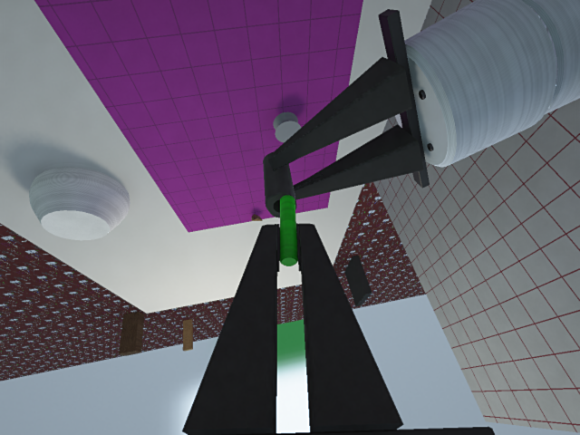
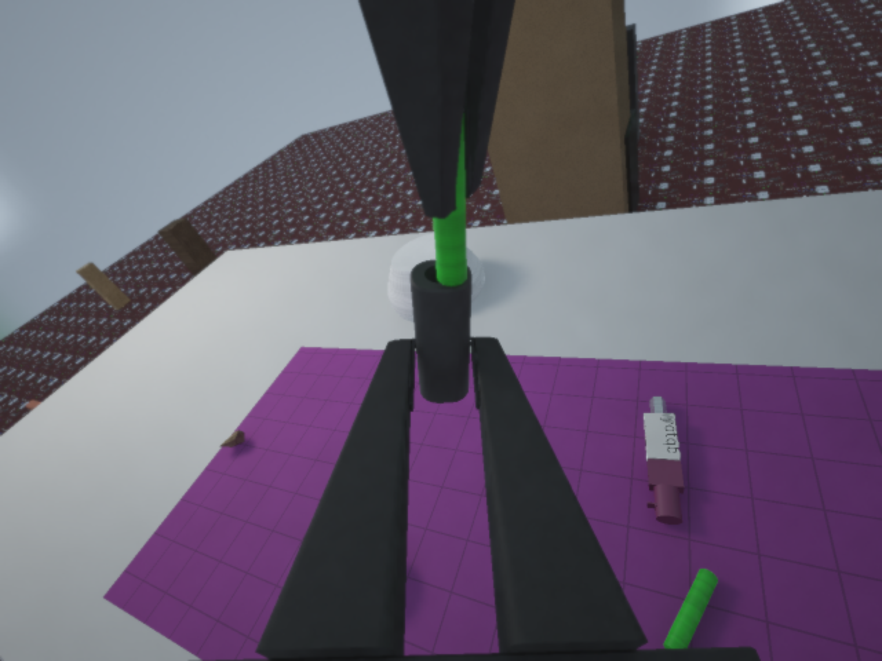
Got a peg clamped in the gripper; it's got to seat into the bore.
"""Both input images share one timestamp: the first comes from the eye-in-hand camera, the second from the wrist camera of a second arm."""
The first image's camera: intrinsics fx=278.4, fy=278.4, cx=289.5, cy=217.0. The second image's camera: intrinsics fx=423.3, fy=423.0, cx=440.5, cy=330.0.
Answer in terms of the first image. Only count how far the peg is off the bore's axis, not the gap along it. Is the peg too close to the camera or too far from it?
Too close
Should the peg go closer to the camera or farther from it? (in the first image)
Farther
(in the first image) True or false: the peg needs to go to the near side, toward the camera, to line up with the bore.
False
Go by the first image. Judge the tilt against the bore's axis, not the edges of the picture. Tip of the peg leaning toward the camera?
Yes
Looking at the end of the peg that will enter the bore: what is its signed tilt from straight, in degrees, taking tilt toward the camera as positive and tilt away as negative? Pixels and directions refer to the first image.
4°
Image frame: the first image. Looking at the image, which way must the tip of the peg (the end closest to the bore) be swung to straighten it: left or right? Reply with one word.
left
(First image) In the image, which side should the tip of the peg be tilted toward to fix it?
Left
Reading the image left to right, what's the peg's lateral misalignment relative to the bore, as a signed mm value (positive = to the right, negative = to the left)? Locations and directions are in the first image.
+4.1 mm
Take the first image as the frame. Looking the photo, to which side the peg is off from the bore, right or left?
Right
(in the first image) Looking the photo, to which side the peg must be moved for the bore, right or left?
Left
